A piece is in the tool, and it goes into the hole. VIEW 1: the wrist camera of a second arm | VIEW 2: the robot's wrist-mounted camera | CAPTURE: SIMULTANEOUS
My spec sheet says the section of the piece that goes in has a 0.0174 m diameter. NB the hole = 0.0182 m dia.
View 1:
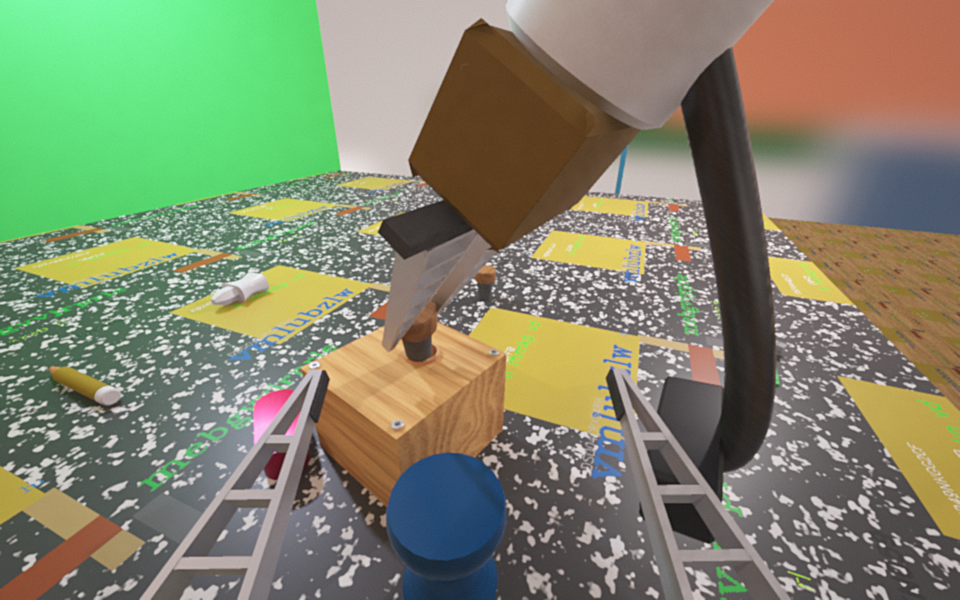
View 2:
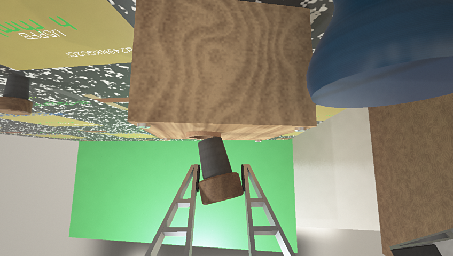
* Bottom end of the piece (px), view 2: x=209, y=141
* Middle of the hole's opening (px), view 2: x=203, y=137
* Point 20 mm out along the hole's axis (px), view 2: x=202, y=169
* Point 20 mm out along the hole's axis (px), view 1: x=419, y=321

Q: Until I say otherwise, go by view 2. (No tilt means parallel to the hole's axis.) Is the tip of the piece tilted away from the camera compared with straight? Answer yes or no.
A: yes

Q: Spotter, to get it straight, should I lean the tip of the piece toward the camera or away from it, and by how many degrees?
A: Toward the camera, 11°
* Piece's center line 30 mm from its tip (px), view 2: x=221, y=190
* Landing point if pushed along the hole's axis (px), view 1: x=419, y=354
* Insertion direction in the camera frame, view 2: [0.00, -0.99, 0.14]

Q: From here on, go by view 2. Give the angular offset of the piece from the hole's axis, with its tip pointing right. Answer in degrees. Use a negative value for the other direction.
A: -13

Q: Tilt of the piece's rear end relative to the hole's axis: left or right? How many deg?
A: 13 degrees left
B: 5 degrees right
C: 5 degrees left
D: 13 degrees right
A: D

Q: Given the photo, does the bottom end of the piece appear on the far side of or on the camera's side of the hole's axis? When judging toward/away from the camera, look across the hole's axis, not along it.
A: Camera's side

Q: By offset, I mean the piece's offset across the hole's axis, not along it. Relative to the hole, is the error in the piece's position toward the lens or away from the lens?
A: Toward the lens

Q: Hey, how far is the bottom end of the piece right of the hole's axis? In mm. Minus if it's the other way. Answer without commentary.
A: 4

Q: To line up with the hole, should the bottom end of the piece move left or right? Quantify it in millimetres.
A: Left, 4 mm
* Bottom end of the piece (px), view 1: x=418, y=351
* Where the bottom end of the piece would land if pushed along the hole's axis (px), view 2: x=209, y=137
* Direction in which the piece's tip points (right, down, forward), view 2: [-0.24, -0.92, 0.30]
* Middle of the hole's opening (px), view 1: x=421, y=350
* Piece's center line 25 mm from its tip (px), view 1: x=414, y=322
